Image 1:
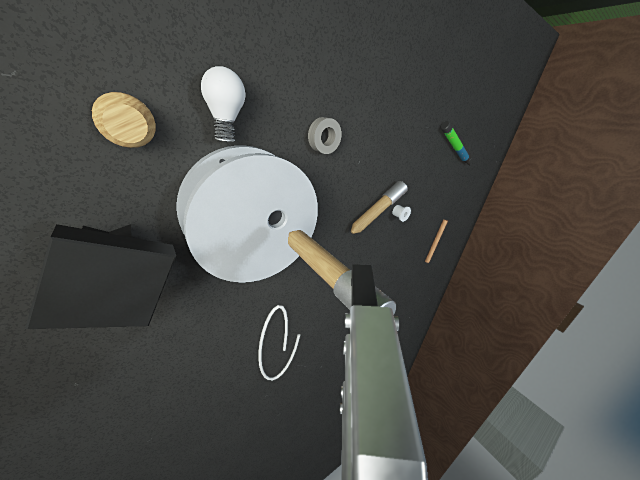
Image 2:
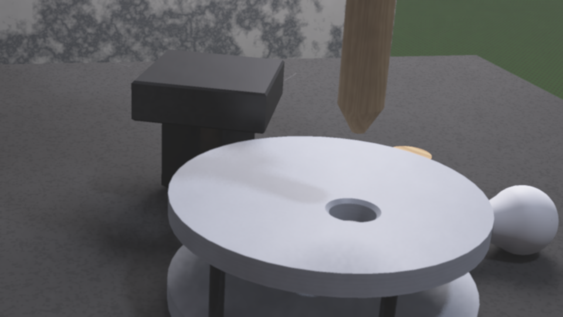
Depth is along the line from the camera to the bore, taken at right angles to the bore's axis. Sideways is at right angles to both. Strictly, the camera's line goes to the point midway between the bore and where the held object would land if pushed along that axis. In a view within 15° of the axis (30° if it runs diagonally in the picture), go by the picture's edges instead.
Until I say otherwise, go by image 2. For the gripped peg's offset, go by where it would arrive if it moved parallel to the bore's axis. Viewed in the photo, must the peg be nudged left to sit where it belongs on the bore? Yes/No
No
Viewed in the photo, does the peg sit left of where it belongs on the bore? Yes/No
Yes
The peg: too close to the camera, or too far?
Too far
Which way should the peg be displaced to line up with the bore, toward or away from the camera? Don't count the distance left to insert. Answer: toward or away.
toward
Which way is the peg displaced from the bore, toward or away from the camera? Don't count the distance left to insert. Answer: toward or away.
away
